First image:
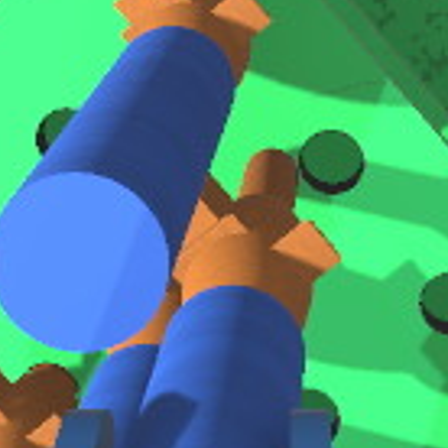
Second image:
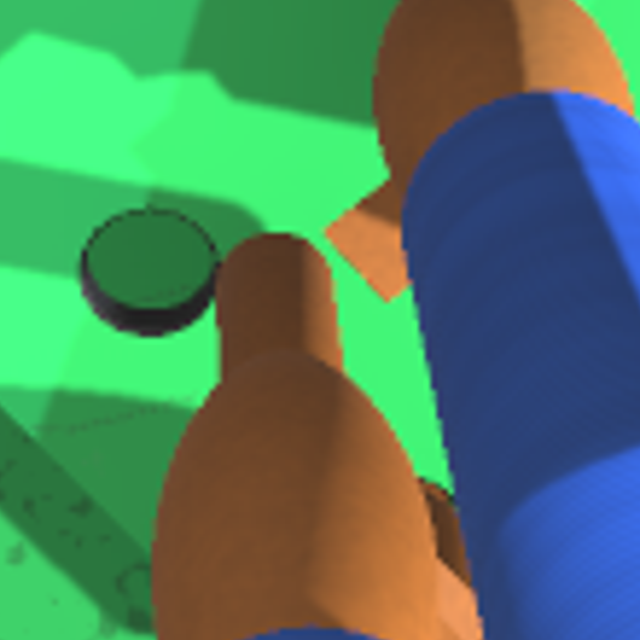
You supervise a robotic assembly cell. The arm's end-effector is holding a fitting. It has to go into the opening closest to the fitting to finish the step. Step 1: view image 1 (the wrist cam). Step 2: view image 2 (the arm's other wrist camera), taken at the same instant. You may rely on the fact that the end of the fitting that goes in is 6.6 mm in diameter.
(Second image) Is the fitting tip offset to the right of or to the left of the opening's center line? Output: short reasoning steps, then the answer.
Leading end at [274, 282], opening at [149, 273]
Gap along the axis ≈ 2.8 mm
Pushed straight in, it lands at [273, 262]
Its miss has a component of 123.8 px right
Scale that way ≈ 17.53 px/mm
Offset = 123.8 / 17.53 = 7.1 mm
Answer: right

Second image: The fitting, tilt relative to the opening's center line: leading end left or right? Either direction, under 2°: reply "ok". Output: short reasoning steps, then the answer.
Leading end at [274, 282]
30 mm back along its center line: [294, 569]
If it were straight, that would be at [295, 570]
The difference has a component of 1.3 px left
At about 22.93 px/mm, that's 1.3 / 22.93 = 0.1 mm
Its back end leans asin(0.1 / 30) = 0° that way
Answer: ok

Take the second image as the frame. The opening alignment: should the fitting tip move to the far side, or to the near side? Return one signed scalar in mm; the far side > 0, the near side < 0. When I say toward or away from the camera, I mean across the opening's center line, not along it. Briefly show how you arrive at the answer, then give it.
The second image: leading end at [274, 282], opening at [149, 273]
The first image: leading end at [272, 173], opening at [331, 162]
Let g be the gap along the axis, d the offset away from the second image's camera, and s the offset to the right in the second image
s ≈ 7.1 mm
In the second image it looks 0.2 mm out along the axis: 0.41 g + 0.91 d - 0.06 s = 0.2
In the first image it looks 2.0 mm out along the axis: 0.33 g - 0.94 d + 0.08 s = 2.0
Solving: g = 2.8 mm, d = -0.6 mm
Answer: 0.6
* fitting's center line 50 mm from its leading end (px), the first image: [226, 391]
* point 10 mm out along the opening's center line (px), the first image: [328, 192]
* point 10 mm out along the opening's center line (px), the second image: [145, 351]
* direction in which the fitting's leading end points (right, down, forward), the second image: [-0.06, -0.34, 0.94]
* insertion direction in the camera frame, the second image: [-0.06, -0.34, 0.94]
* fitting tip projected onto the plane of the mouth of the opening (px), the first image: [273, 165]
